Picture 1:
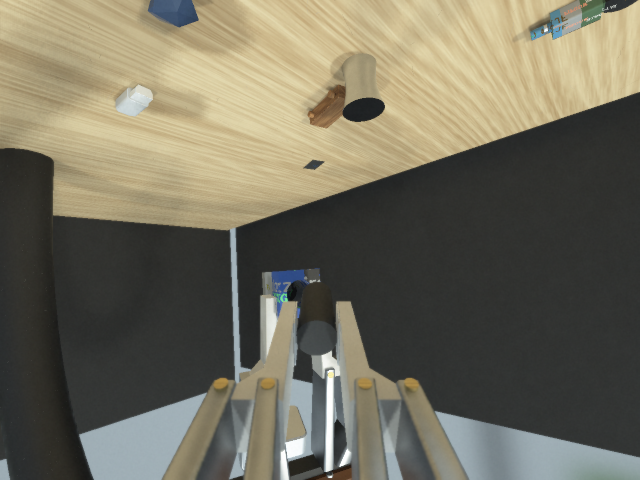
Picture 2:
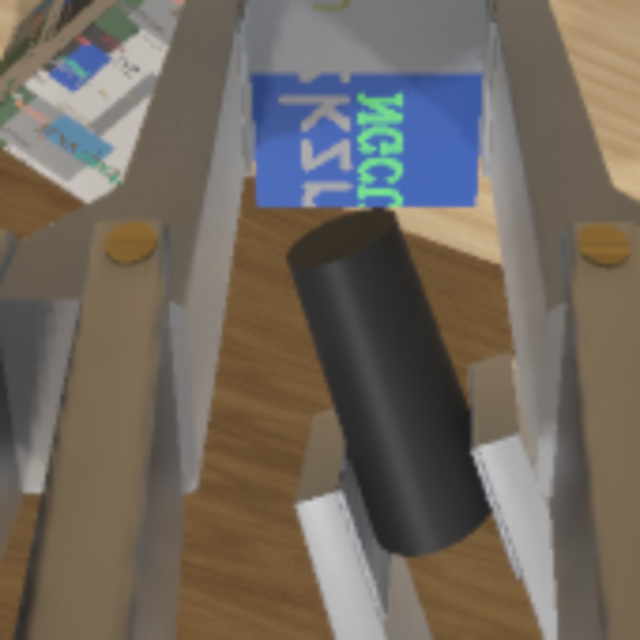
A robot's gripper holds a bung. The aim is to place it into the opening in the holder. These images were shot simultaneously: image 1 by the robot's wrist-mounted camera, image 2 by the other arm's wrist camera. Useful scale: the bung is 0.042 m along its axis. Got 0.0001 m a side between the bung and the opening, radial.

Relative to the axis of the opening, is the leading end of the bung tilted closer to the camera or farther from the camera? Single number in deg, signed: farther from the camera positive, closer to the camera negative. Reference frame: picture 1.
15
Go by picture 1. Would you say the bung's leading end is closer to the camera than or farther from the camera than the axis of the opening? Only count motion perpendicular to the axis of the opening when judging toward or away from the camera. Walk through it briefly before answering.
Picture 1: leading end at [316, 294], opening at [300, 293]
Picture 2: leading end at [341, 236], opening at [368, 126]
Let g be the gap along the axis, d the offset away from picture 1's camera, and s the offset downward in picture 1
s ≈ -1.2 mm
In picture 1 it looks 9.9 mm out along the axis: 0.29 g + 0.96 d + 0.01 s = 9.9
In picture 2 it looks 15.9 mm out along the axis: 0.75 g + 0.17 d + 0.64 s = 15.9
Solving: g = 21.3 mm, d = 3.9 mm
So: Farther
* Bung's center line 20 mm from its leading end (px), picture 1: [316, 312]
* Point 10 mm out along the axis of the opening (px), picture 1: [305, 294]
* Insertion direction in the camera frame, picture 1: [-0.35, 0.11, 0.93]
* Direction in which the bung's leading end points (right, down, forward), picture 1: [-0.01, -0.32, 0.95]
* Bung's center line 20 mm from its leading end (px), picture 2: [385, 363]
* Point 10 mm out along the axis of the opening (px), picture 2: [368, 180]
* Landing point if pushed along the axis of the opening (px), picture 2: [340, 125]
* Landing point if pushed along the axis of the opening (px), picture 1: [306, 293]
